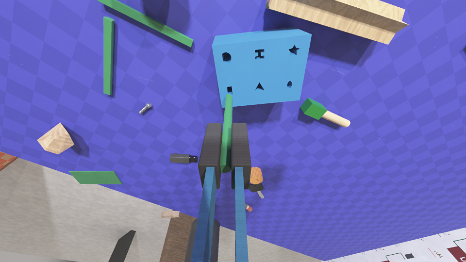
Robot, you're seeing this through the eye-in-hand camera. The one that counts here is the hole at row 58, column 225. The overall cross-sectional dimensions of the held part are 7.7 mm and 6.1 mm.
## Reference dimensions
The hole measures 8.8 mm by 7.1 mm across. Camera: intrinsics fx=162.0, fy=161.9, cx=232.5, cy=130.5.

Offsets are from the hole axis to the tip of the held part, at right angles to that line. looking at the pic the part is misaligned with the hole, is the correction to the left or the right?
to the left

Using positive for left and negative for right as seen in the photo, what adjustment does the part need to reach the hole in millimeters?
+2 mm

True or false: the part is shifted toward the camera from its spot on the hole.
False

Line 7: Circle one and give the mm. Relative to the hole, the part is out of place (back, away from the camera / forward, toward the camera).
Back, away from the camera, 34 mm

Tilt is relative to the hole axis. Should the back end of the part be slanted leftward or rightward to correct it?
It should be slanted rightward.

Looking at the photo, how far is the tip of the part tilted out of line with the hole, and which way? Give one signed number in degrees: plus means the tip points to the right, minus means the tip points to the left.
2°
